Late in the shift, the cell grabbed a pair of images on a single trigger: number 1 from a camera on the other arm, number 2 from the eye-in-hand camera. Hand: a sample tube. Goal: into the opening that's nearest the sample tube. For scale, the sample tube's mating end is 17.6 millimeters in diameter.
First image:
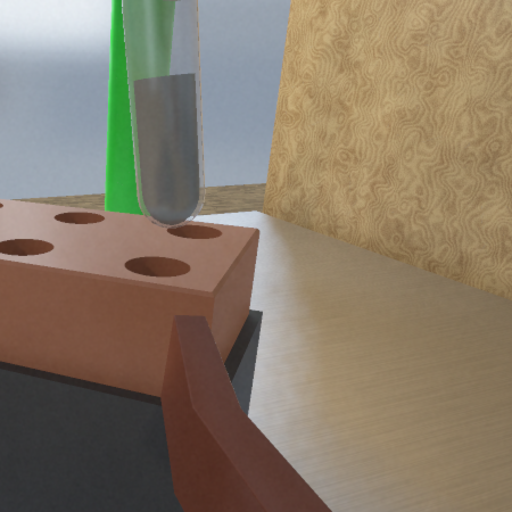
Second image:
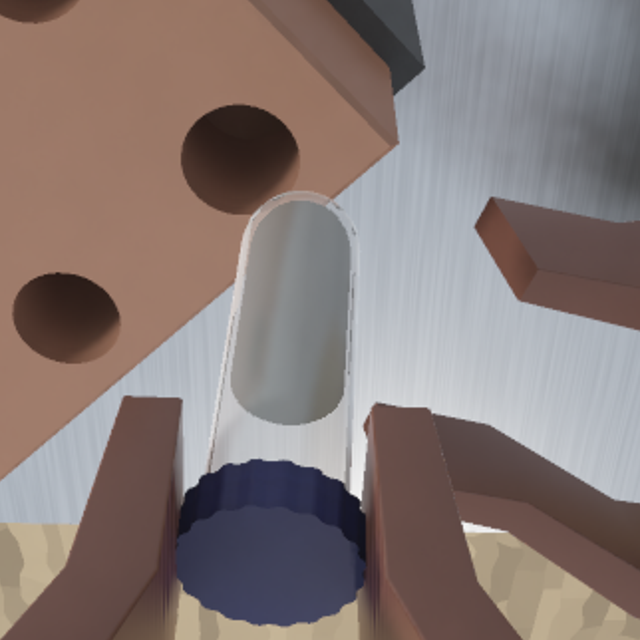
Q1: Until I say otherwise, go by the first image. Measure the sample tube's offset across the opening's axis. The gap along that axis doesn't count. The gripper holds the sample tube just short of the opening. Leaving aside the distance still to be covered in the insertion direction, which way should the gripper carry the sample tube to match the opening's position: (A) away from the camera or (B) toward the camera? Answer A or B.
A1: A

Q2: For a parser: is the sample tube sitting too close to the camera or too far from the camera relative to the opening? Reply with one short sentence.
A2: It is too close to the camera.

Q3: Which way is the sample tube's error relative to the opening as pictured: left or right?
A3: Right

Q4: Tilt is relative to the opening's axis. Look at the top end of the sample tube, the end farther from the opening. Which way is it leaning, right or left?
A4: Left

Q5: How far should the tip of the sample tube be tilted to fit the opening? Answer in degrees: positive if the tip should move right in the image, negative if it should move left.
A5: -8°

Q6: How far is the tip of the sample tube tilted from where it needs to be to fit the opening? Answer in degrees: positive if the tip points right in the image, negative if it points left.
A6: +8°
